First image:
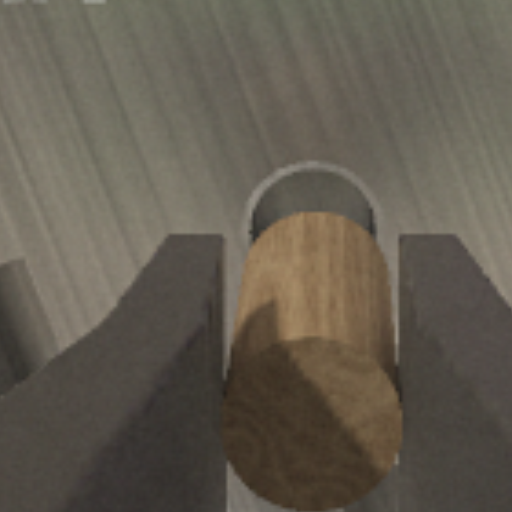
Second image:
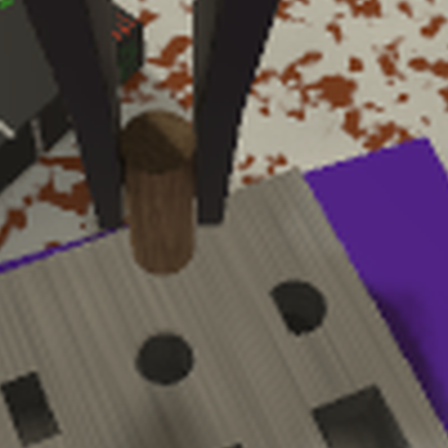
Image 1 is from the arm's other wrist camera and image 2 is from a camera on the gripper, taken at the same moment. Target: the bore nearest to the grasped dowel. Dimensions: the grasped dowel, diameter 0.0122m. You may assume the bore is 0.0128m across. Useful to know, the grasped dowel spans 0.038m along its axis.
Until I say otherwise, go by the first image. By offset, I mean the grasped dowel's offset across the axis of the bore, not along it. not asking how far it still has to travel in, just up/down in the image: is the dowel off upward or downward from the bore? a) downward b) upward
b
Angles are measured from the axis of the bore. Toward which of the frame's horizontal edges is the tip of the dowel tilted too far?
Toward the top edge
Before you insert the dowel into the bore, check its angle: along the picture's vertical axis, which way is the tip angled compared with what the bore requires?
Up
